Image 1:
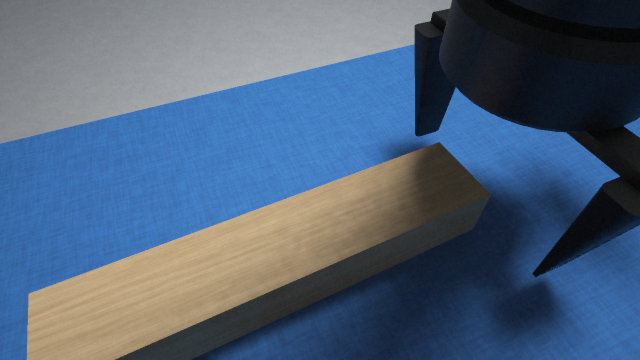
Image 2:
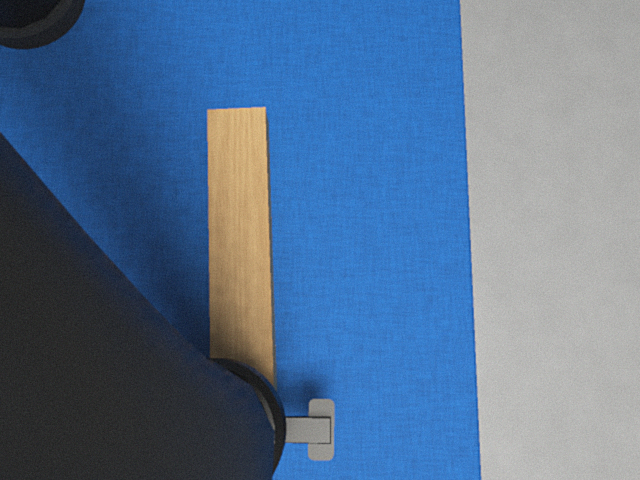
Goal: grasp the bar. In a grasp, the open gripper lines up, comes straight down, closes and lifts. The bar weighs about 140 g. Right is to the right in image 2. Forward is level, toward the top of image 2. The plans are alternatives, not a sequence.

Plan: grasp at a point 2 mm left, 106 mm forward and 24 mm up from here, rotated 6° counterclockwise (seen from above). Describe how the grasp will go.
The fingers miss it, and close on air.

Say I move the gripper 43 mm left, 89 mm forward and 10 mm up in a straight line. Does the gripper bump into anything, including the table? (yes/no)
yes

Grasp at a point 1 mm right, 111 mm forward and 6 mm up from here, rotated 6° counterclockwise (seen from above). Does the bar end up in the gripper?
Yes
